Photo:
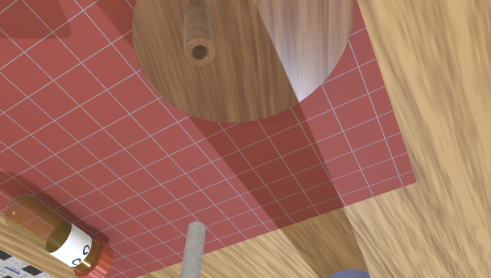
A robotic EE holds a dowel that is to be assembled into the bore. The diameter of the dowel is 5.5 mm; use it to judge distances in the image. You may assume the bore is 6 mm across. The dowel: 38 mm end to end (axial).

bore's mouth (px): [200, 53]
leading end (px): [197, 224]
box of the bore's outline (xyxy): [192, 45, 208, 60]
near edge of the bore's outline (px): [199, 45]
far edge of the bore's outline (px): [200, 60]
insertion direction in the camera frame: [0.00, -0.55, 0.84]
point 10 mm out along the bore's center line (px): [201, 66]
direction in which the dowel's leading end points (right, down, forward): [0.17, -0.57, 0.80]
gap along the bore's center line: 44 mm
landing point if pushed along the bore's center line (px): [193, 130]
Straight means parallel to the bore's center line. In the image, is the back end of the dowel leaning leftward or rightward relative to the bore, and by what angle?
Leftward, 10°
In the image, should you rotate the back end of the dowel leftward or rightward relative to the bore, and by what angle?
Rightward, 10°
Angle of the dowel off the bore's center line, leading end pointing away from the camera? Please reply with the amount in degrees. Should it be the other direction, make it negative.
-2
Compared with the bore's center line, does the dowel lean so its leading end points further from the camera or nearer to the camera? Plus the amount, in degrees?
2 degrees nearer
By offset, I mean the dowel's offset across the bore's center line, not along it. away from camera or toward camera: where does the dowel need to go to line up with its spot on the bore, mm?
toward camera, 38 mm
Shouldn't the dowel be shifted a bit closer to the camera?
Yes
